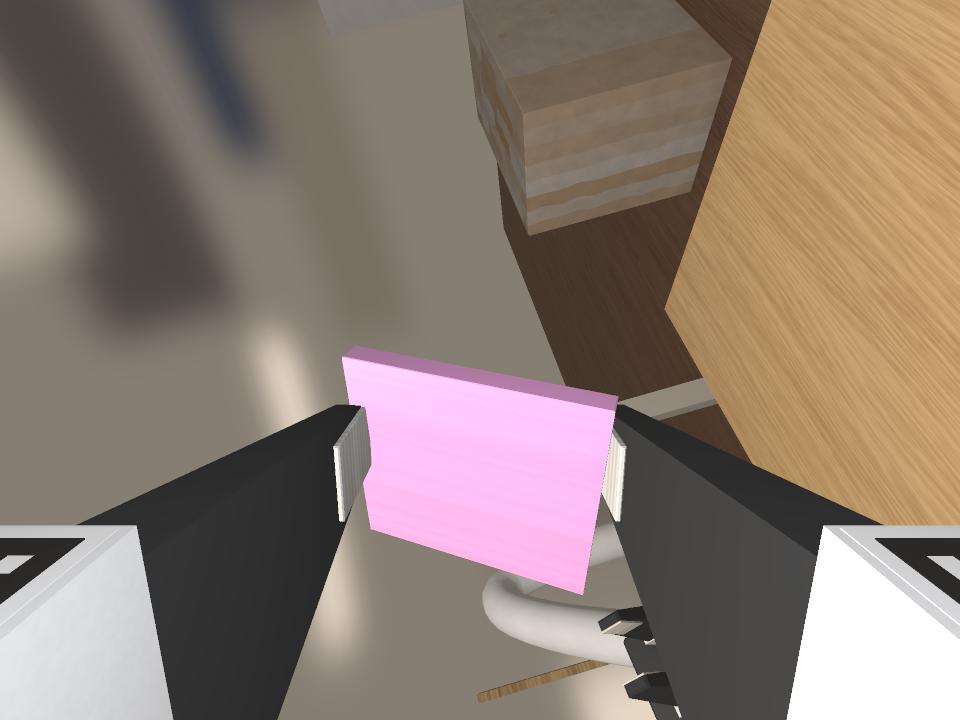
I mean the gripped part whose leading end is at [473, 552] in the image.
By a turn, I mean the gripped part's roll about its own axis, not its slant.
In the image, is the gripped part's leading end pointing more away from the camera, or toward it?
Away
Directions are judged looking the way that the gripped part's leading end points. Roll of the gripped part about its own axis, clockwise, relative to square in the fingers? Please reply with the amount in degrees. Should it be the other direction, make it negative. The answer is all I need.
20
